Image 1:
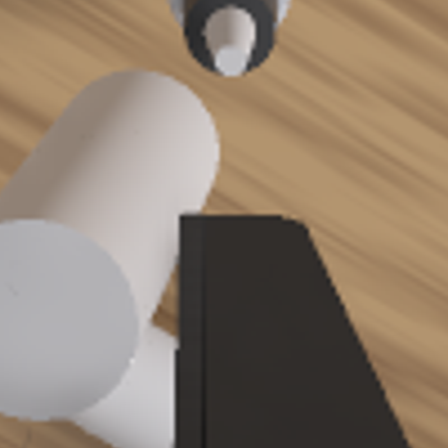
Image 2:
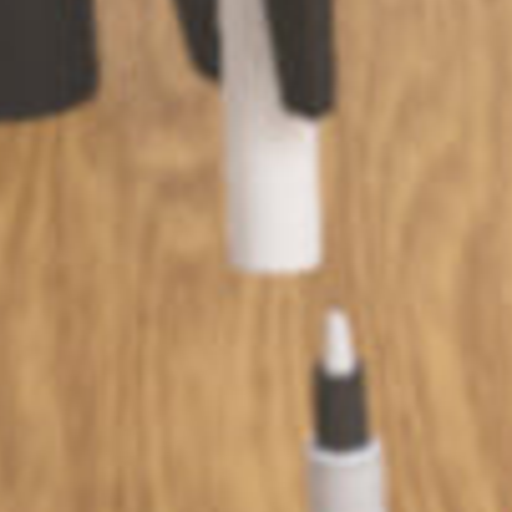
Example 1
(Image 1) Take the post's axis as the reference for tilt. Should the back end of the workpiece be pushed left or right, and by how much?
Right, 7°

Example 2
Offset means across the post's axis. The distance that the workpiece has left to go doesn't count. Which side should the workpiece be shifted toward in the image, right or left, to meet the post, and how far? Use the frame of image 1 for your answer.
Right, 7 mm

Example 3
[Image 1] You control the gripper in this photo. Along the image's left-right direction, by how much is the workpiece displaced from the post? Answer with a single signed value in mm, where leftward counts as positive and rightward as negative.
+7 mm

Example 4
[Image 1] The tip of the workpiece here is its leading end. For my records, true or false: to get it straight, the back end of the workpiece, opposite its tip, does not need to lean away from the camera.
False

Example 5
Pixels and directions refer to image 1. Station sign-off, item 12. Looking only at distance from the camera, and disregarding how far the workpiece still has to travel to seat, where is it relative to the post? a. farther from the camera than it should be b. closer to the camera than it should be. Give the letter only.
a

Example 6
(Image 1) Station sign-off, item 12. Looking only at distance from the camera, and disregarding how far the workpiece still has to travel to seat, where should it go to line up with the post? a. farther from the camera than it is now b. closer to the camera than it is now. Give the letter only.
b

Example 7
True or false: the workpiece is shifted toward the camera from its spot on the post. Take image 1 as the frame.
False
